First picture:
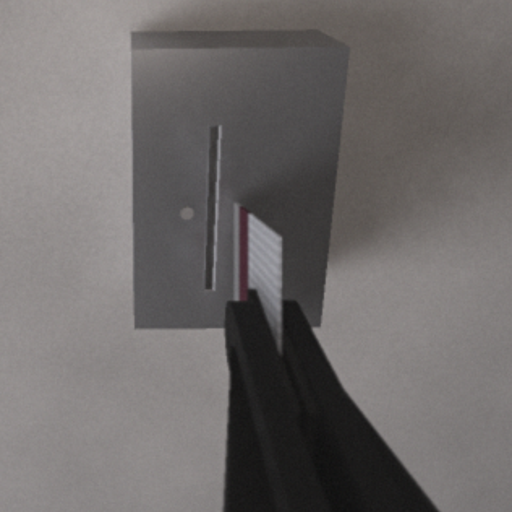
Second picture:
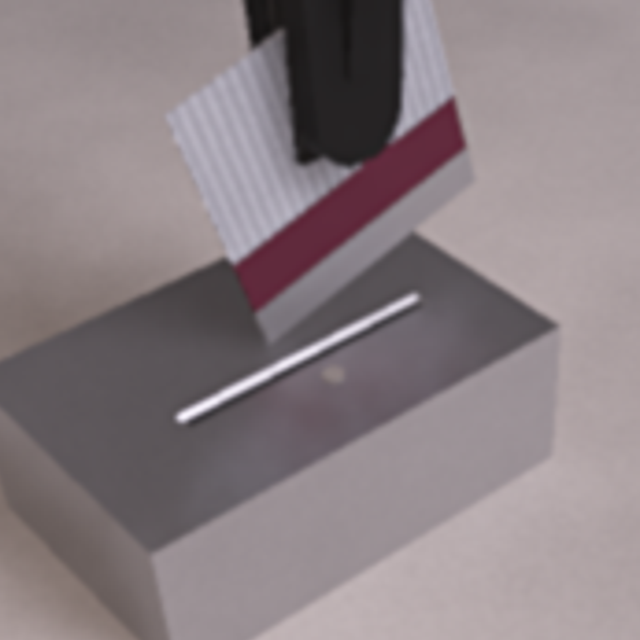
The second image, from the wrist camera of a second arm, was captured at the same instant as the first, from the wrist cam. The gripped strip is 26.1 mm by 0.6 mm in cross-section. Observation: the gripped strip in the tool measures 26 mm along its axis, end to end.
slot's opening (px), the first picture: [211, 212]
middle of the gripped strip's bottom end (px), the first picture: [236, 288]
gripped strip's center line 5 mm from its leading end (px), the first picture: [242, 298]
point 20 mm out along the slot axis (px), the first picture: [232, 279]
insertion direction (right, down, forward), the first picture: [0.00, -0.34, 0.94]
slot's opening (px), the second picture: [308, 357]
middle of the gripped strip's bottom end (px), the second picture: [373, 259]
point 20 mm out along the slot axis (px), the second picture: [289, 161]
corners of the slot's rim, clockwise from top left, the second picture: [181, 417], [415, 296], [424, 302], [189, 424]
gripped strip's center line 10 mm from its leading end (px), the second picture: [345, 176]
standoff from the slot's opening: 4.0 mm
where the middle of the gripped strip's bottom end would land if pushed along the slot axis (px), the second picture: [375, 294]
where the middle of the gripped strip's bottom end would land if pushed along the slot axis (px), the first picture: [232, 275]
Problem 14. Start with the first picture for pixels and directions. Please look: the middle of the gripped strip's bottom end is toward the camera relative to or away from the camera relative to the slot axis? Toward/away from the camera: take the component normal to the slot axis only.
away
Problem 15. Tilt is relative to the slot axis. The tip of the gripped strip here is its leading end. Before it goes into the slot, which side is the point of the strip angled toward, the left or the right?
It's angled toward the left.
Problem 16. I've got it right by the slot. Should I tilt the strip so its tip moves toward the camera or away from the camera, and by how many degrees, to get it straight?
Tip toward the camera, 14°
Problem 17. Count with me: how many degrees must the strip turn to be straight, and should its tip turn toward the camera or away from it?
14 degrees, toward the camera.
